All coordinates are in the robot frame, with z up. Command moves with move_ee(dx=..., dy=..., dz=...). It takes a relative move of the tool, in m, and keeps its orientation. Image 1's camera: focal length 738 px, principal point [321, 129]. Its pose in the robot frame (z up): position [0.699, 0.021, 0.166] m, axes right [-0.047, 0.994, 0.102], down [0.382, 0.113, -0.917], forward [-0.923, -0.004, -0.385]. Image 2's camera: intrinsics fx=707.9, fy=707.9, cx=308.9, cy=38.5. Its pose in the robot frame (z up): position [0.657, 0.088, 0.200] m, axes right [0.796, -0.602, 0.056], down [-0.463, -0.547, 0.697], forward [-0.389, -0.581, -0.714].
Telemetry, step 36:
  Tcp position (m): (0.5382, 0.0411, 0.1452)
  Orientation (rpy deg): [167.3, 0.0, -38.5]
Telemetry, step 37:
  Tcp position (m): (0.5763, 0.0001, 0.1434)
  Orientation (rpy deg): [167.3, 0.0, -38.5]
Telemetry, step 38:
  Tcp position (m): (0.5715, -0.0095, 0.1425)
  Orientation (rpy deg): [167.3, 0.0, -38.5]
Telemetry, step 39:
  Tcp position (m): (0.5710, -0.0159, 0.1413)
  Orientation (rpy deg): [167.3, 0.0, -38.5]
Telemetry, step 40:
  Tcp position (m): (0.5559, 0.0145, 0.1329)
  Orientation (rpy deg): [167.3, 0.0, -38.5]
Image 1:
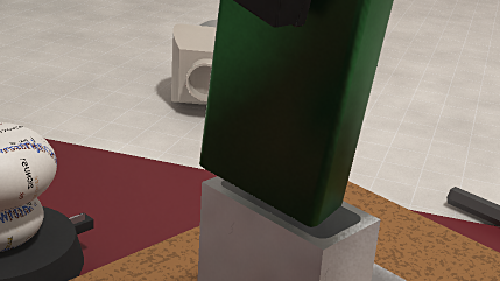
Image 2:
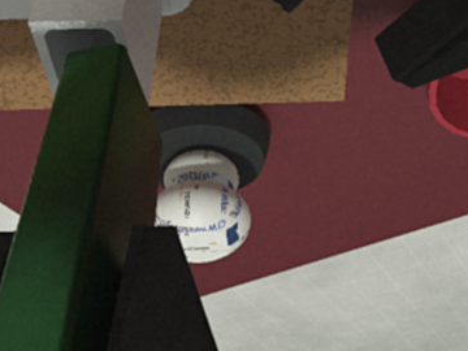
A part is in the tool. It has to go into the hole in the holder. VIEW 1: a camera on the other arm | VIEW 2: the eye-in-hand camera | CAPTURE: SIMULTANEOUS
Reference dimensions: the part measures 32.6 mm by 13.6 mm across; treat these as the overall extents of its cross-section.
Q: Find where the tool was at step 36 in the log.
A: (0.5382, 0.0411, 0.1452)
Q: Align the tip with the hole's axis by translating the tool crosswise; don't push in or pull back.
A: move_ee(dx=-0.0051, dy=0.0045, dz=0.0000)
